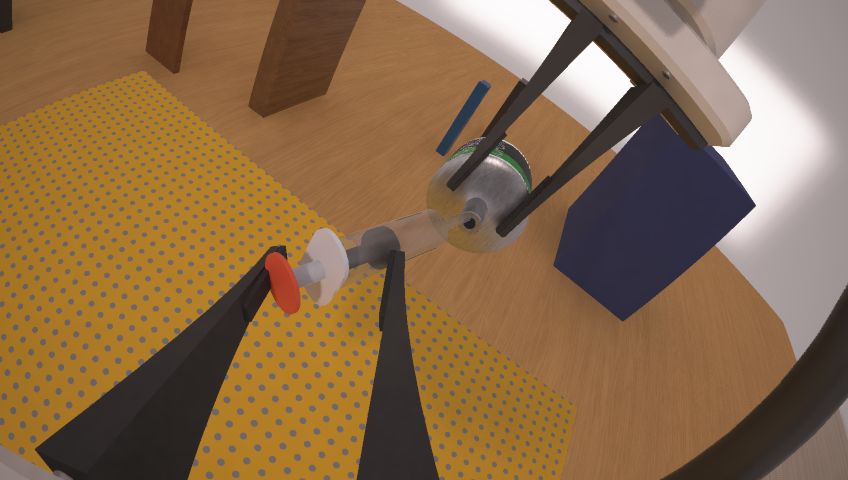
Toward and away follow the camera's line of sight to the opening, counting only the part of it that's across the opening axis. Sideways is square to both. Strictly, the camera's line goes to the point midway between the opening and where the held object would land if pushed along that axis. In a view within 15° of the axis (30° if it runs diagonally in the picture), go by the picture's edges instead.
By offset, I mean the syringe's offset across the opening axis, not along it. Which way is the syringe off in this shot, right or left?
It's off to the left.
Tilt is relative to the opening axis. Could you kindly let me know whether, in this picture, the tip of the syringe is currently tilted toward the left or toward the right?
The tip is tilted toward the right.
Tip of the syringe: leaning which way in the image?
Right
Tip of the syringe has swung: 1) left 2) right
2
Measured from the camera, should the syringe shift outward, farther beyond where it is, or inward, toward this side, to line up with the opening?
Outward
